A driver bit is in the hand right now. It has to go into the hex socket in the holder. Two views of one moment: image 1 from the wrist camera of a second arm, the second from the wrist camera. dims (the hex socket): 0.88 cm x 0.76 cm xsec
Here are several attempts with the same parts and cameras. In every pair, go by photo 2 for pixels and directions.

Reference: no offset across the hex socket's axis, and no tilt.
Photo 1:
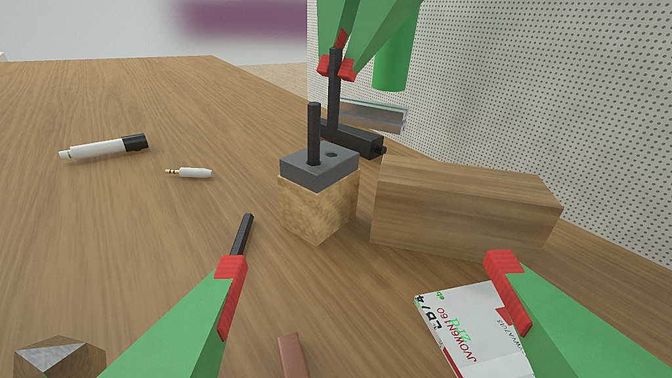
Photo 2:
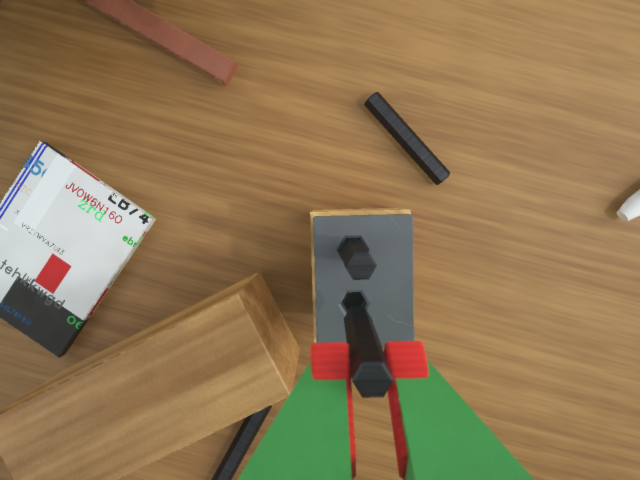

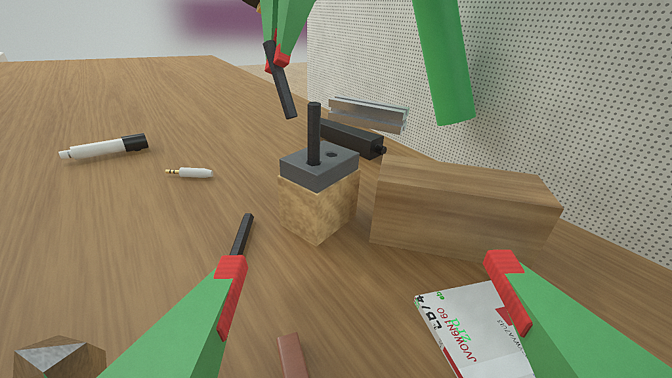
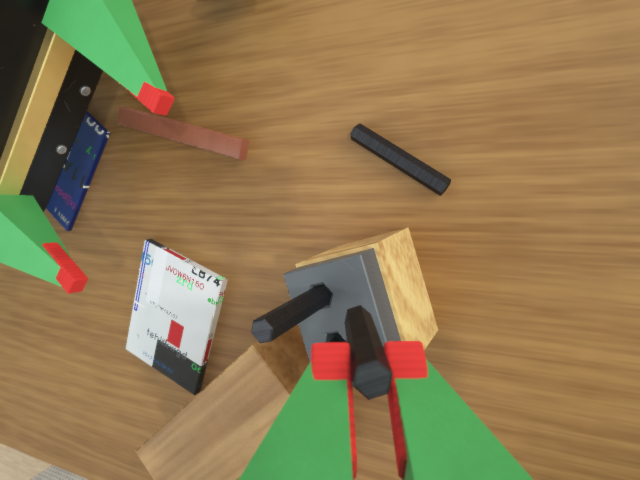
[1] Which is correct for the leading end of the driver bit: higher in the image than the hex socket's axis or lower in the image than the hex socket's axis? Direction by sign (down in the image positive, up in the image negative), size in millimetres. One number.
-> -20
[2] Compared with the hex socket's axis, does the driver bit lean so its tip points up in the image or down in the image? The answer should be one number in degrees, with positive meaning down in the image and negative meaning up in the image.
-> 5.6
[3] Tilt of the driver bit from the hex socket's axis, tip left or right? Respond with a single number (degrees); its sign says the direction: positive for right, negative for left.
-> -25.4
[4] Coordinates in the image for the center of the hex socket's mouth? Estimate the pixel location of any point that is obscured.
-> (334, 344)
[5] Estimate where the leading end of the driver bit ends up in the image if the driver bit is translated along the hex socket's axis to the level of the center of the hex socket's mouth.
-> (382, 297)

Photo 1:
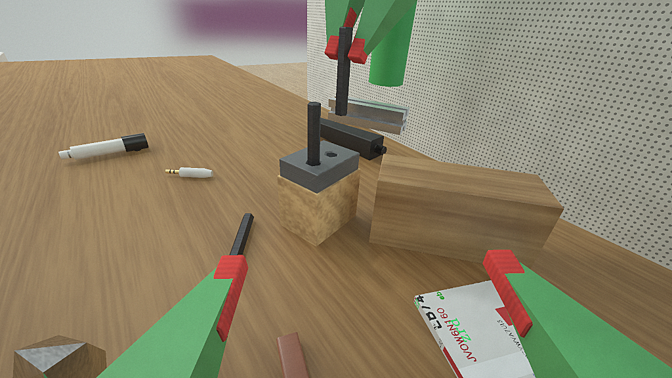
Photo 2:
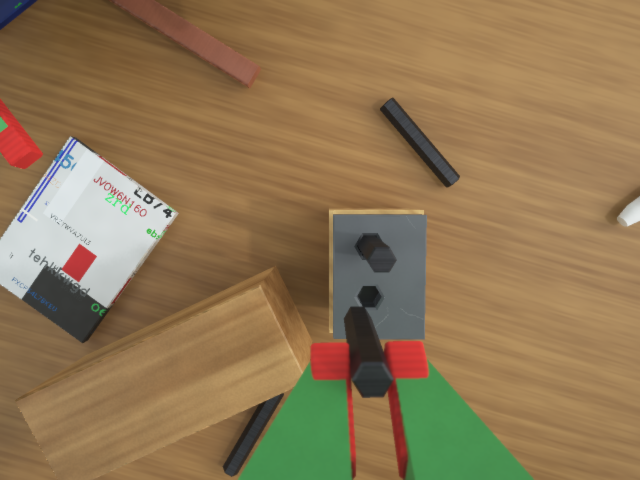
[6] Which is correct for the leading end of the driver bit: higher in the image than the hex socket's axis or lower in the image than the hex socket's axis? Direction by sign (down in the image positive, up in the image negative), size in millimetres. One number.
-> 0
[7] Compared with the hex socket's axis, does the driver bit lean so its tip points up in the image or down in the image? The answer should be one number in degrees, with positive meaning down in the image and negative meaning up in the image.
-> 0.0
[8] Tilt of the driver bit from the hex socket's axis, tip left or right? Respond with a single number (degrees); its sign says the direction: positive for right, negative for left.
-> 0.0
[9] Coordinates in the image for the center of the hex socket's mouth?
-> (369, 297)
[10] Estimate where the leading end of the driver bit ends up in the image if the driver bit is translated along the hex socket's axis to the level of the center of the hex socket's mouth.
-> (352, 297)
